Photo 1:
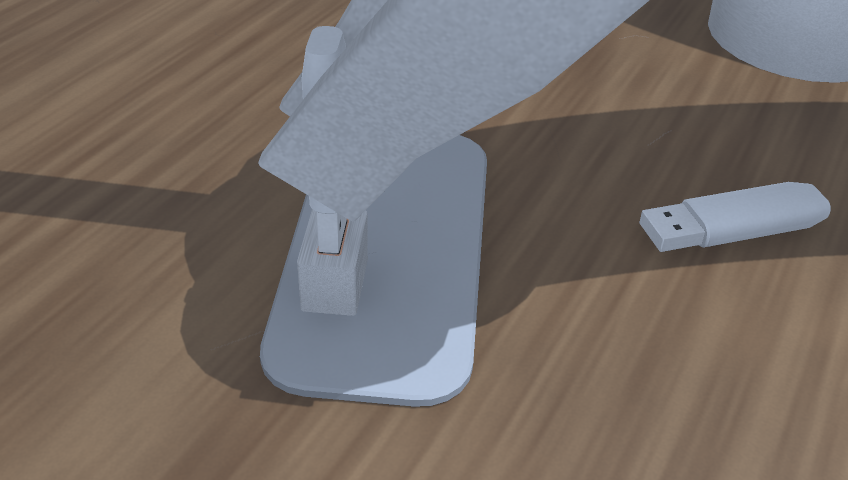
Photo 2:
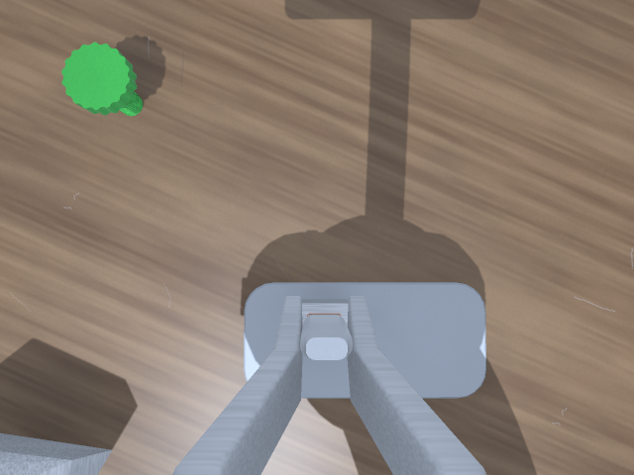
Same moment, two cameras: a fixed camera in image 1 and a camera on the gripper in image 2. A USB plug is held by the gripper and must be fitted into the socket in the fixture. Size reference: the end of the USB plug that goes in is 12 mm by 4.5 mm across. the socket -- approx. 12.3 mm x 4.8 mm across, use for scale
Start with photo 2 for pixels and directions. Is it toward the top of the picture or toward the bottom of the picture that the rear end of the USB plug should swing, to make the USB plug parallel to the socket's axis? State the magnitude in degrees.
0°
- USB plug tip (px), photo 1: (332, 235)

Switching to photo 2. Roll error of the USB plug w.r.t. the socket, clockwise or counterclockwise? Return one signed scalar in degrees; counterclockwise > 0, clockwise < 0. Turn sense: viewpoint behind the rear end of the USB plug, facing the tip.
0
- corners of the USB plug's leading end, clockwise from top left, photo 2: (307, 314), (339, 314), (339, 326), (307, 326)
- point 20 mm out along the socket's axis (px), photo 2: (325, 329)
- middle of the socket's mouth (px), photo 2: (324, 320)

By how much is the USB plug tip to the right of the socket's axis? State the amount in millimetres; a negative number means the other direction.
0.0
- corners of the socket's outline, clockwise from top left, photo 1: (327, 218), (347, 219), (339, 254), (318, 253)
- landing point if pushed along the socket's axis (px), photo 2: (323, 320)
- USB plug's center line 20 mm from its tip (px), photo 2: (324, 329)
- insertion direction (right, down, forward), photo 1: [-0.04, 0.76, 0.65]
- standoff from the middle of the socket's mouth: 0.2 mm
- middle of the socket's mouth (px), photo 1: (333, 236)
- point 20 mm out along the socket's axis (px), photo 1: (330, 164)
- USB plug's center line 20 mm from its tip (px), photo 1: (329, 164)
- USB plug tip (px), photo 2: (323, 320)
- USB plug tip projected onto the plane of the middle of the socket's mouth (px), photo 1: (333, 236)
